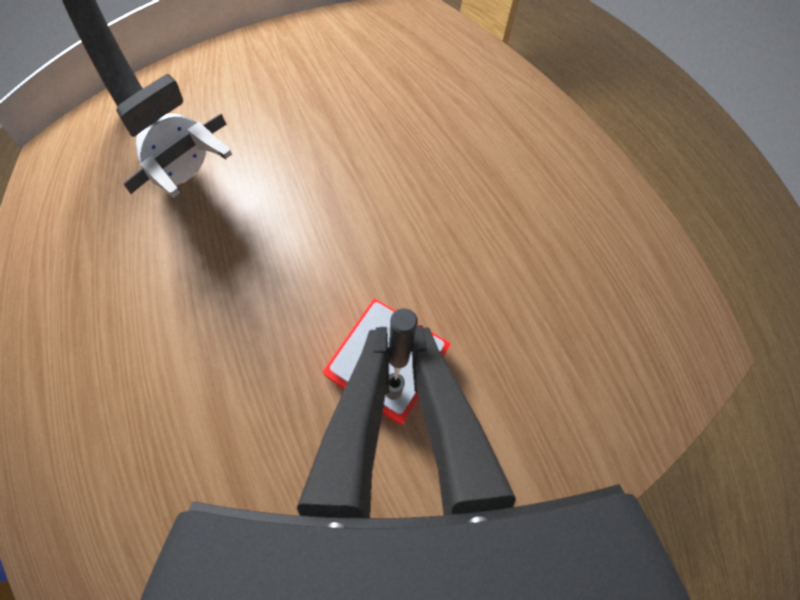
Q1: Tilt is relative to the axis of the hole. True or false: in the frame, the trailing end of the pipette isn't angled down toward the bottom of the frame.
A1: True
